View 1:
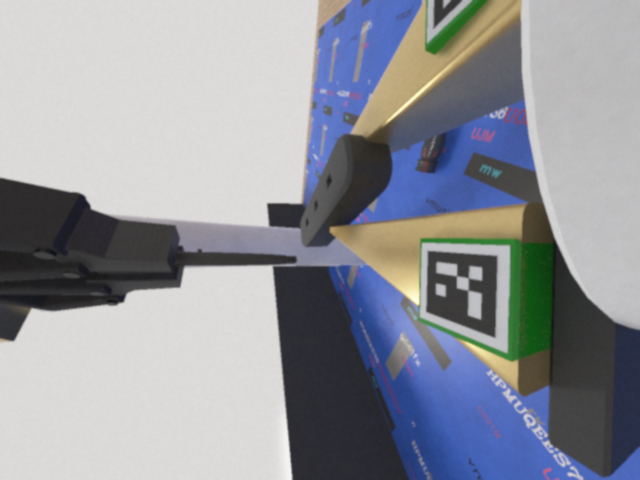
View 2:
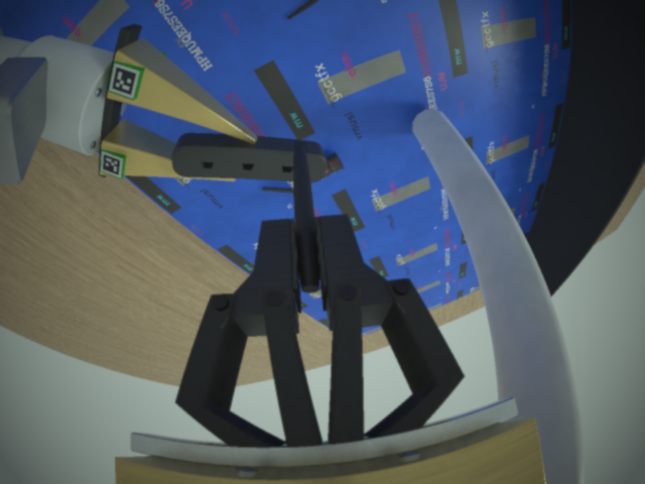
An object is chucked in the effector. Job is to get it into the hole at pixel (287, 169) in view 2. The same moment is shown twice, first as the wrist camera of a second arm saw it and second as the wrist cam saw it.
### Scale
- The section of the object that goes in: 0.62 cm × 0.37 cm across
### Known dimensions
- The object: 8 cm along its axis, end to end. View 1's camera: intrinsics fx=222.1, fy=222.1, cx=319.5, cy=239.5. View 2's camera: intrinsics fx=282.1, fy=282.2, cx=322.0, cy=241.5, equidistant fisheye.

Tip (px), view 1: (295, 259)
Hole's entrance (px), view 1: (307, 221)
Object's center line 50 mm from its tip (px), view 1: (195, 258)
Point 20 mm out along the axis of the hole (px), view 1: (273, 222)
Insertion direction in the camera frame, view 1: [0.96, -0.03, 0.27]
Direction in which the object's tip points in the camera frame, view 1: [0.94, 0.04, 0.33]
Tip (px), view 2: (299, 144)
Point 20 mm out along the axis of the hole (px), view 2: (291, 192)
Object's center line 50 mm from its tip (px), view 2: (304, 218)
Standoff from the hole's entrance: 8 mm
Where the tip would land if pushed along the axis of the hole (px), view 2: (297, 135)
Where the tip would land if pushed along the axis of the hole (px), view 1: (310, 259)

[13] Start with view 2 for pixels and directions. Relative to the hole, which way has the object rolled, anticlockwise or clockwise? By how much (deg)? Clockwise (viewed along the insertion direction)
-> Can't tell exactly from this view: somewhere between 26.0 deg clockwise and 2.0 deg anticlockwise. A closer look or another angle would help.

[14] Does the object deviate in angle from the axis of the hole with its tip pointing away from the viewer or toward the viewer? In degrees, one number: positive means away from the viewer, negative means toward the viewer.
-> -0.7

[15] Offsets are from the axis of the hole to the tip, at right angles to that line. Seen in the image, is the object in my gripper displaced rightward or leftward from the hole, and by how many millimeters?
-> Rightward, 9 mm

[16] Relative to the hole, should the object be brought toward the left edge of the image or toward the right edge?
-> It should be brought toward the left edge.

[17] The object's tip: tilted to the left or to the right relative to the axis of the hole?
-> Right

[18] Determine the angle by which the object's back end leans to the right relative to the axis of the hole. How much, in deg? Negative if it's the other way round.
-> -5.3

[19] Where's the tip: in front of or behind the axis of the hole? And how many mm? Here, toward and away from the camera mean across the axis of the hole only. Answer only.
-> In front, 21 mm

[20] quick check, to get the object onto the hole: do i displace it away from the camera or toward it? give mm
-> away from the camera, 21 mm

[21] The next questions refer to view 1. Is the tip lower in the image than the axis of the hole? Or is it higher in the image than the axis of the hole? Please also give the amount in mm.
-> Lower, 22 mm

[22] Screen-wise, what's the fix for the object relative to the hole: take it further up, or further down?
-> Take it further up on the screen.
